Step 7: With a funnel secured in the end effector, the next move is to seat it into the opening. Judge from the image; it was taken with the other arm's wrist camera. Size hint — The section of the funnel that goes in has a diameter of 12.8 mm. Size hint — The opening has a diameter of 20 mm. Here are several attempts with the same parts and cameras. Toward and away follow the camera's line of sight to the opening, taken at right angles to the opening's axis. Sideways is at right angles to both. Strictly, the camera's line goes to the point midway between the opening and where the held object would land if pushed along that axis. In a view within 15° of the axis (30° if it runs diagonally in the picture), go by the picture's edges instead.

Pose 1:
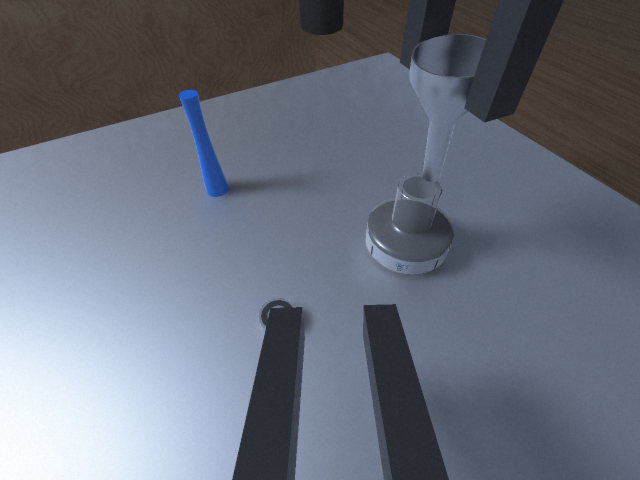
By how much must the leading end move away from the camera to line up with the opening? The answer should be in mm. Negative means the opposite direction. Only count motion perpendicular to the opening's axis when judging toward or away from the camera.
-3.4

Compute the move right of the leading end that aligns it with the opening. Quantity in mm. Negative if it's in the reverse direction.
-4.6

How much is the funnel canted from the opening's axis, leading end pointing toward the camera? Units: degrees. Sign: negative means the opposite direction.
-5

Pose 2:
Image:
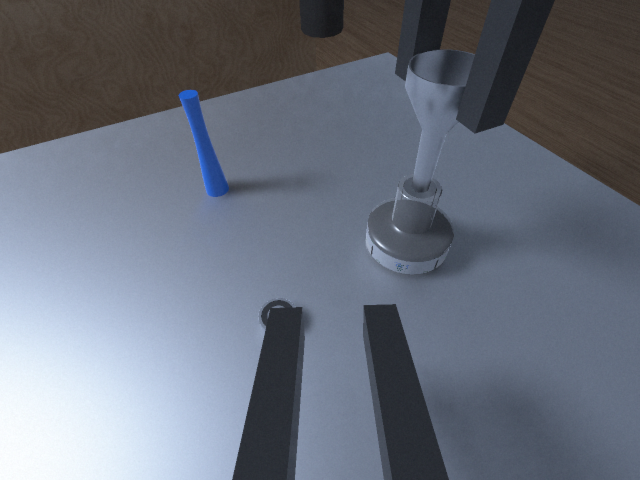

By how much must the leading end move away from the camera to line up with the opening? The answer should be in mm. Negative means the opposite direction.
0.0

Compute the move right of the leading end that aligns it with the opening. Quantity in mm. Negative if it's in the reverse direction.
0.0

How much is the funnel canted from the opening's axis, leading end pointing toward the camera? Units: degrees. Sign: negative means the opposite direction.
0

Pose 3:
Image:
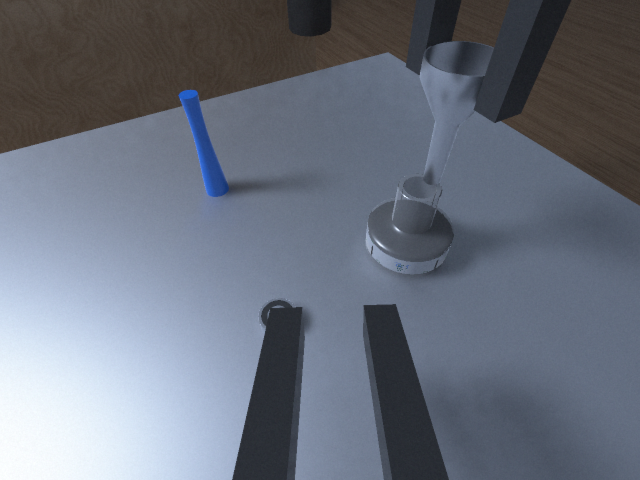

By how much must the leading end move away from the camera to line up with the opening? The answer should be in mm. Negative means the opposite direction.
-6.1

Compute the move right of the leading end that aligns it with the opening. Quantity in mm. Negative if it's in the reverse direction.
-5.4

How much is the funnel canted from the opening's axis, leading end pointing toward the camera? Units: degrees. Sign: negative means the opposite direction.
0

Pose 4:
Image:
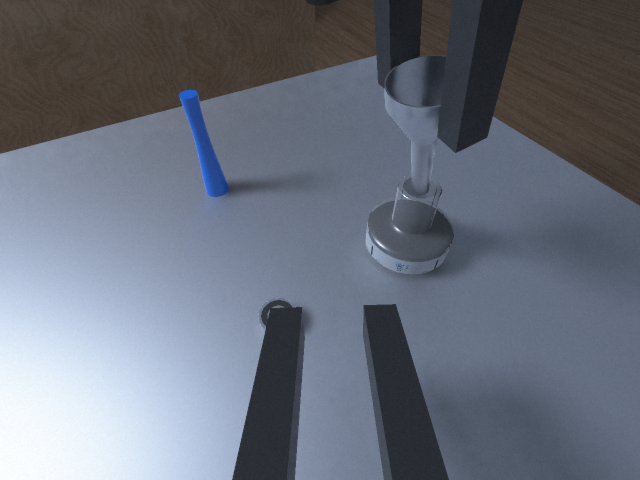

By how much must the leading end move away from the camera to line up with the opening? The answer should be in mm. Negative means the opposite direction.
3.0

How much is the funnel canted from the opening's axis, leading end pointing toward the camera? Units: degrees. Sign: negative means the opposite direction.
-10

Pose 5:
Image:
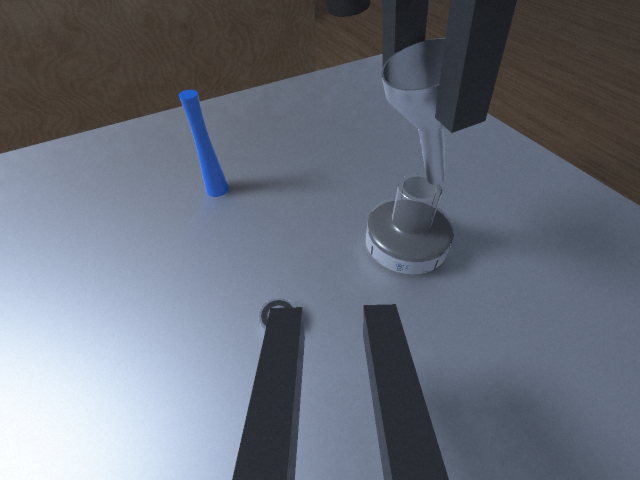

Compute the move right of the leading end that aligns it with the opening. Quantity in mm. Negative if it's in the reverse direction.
-7.5

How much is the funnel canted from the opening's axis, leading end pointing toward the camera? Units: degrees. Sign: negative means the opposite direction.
-10

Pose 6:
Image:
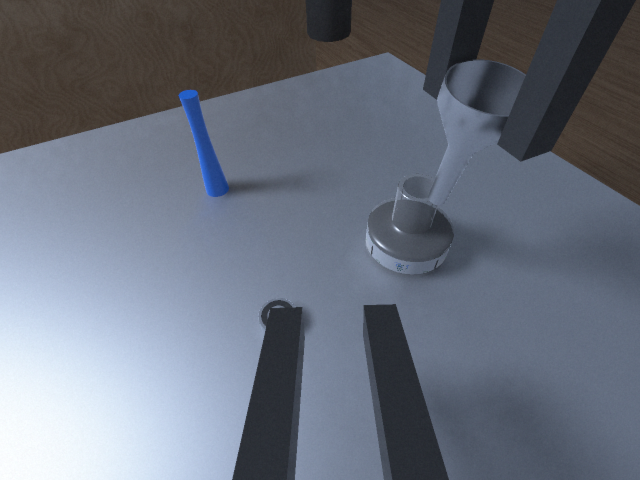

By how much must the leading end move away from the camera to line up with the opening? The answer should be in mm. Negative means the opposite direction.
10.2

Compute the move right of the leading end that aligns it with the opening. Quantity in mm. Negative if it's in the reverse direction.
-11.1

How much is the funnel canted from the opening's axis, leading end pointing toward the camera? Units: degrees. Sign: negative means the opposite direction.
-6
